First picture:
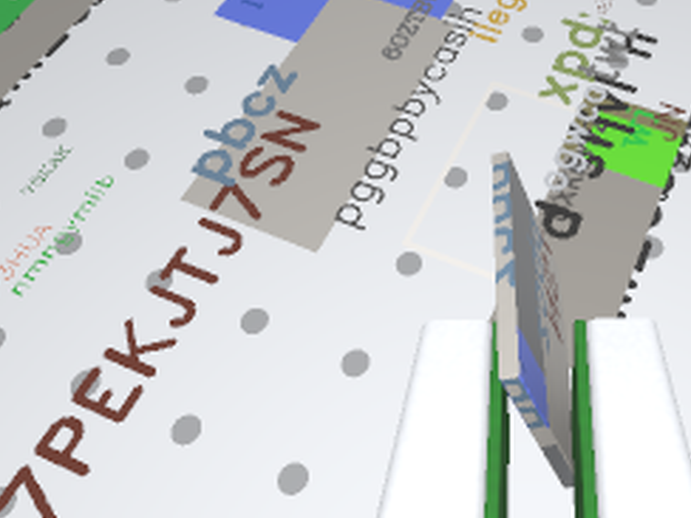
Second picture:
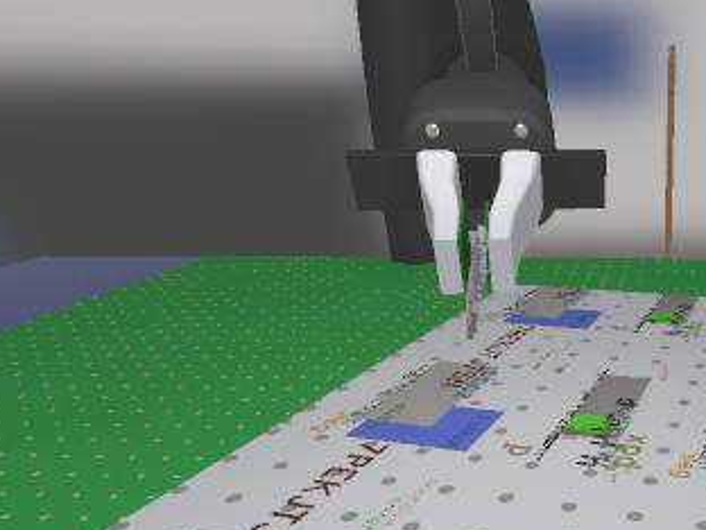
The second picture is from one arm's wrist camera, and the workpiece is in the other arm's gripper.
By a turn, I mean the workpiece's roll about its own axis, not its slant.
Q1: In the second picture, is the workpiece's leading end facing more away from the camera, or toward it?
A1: toward

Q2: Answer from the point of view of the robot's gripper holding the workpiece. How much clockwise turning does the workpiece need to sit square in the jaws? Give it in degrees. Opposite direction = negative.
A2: 16

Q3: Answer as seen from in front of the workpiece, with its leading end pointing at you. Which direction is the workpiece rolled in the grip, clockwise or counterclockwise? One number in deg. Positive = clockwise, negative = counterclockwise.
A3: 16

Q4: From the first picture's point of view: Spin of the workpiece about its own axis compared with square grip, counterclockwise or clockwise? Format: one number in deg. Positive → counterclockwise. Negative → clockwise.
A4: 16

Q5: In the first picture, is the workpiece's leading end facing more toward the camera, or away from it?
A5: away

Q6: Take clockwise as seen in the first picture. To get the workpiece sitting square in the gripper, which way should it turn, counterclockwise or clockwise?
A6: clockwise
